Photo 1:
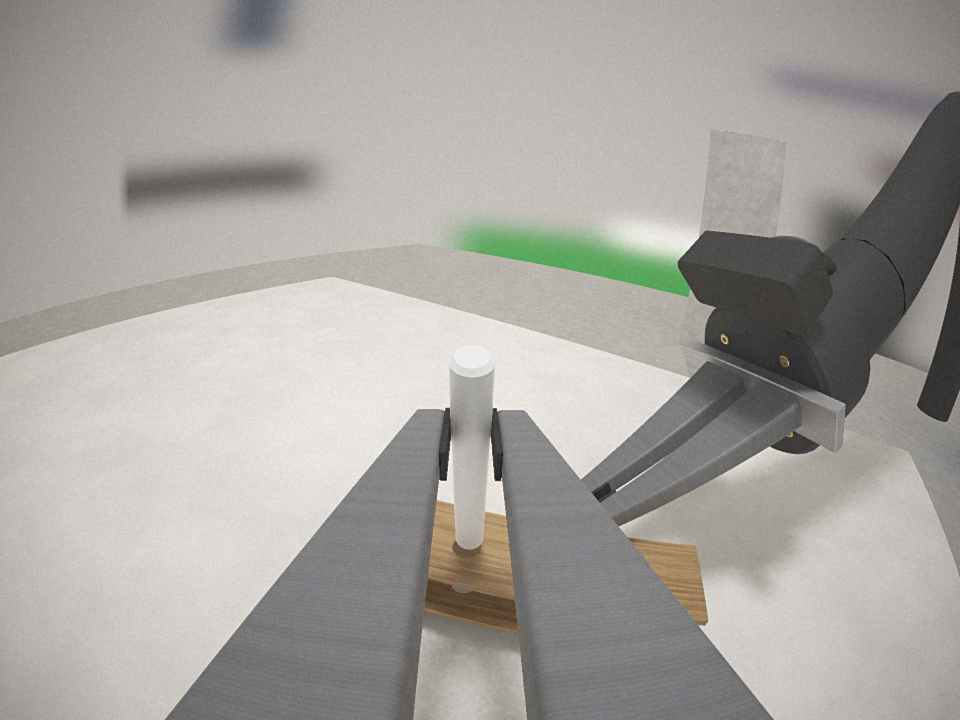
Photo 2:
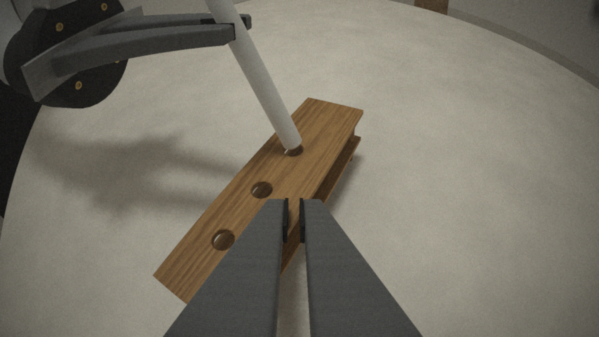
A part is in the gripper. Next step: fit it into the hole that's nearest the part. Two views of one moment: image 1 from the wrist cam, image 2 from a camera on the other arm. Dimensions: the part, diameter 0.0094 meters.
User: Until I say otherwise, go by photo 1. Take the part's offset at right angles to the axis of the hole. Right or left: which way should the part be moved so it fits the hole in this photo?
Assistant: left
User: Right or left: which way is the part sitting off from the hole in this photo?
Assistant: right
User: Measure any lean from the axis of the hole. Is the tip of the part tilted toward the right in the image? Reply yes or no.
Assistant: yes
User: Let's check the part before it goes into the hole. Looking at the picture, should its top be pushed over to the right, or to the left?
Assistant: Right
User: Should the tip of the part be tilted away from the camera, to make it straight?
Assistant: No
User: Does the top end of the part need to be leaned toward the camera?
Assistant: No
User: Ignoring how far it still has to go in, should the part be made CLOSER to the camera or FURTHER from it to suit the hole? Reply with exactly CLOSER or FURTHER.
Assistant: CLOSER
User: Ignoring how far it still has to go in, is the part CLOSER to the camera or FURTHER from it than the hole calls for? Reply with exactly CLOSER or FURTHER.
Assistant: FURTHER
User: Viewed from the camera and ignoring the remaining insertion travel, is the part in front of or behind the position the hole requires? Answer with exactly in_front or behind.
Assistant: behind
